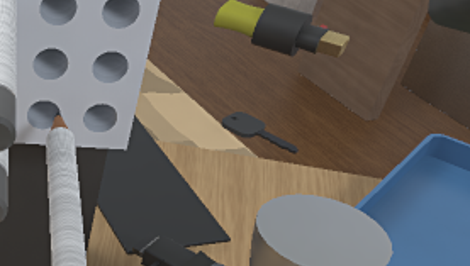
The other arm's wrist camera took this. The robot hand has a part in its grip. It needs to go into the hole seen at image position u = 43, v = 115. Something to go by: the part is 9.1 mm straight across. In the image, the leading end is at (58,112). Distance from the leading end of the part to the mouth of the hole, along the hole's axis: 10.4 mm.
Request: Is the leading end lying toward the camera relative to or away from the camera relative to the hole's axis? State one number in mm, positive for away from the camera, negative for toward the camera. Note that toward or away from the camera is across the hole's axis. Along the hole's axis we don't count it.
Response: -6.8

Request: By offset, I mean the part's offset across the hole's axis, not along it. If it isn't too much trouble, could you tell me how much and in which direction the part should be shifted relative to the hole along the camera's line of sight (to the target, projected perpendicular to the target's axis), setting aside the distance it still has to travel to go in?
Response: 6.8 mm away from the camera

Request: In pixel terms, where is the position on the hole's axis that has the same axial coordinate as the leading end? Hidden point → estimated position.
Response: (44,130)

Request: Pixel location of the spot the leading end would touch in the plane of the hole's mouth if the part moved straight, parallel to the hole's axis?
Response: (56,97)
